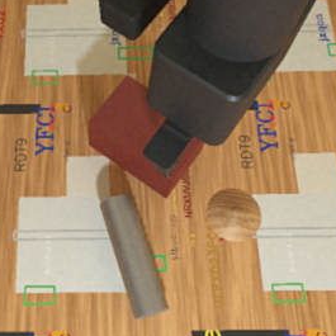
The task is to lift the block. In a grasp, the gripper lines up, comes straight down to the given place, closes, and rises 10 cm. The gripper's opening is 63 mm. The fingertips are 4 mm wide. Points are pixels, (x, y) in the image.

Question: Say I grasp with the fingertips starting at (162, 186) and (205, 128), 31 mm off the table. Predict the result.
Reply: It's held firmly, and lifts cleanly.
